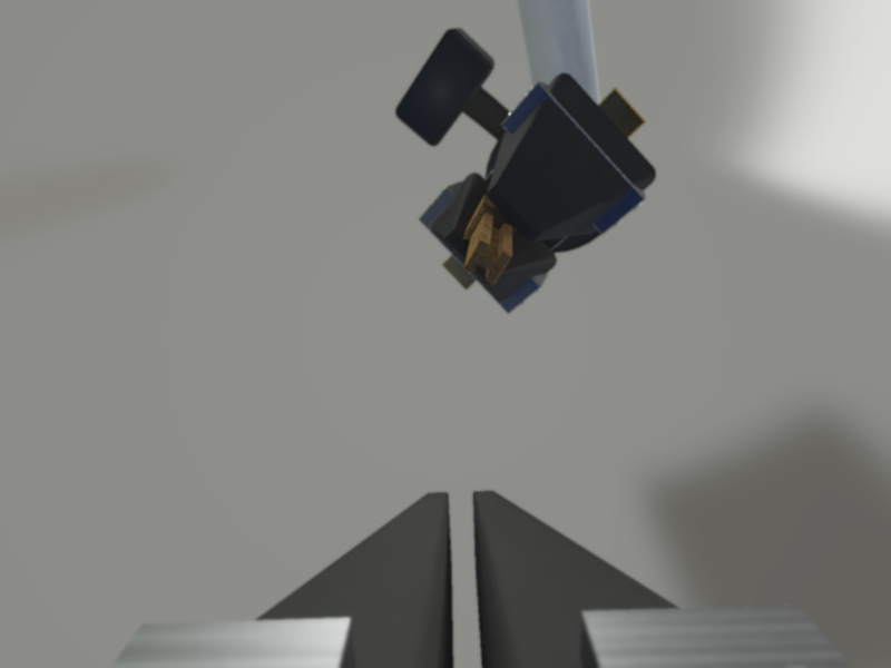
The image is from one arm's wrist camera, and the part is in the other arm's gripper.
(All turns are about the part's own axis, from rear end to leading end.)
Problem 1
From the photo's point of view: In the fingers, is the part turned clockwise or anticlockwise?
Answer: Anticlockwise
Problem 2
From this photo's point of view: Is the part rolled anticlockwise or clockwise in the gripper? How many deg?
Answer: Anticlockwise, 14.1°
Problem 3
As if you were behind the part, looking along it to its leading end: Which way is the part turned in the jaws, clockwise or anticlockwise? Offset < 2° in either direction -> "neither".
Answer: Clockwise
